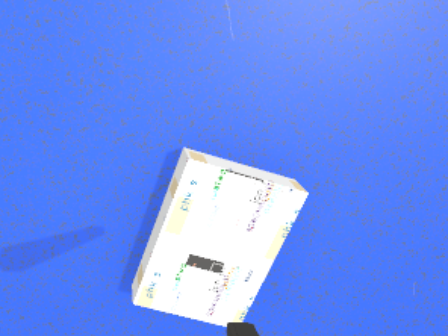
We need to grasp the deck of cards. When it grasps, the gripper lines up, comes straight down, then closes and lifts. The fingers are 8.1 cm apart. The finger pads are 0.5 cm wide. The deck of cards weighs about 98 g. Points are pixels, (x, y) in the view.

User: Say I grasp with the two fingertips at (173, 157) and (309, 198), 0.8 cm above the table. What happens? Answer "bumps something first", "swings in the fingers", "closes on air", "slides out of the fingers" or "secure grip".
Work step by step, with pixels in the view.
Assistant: Way in: clear.
The fingers overlap it by 1.1 cm from their tips.
Width at the pads: 6.7 cm
Once gripped, the pads press on it head-on.
Weight: about 98 g
Center of mass: (212, 243), 4.2 cm horizontally from the middle of where it's gripped
The pads can hold that.
Answer: secure grip
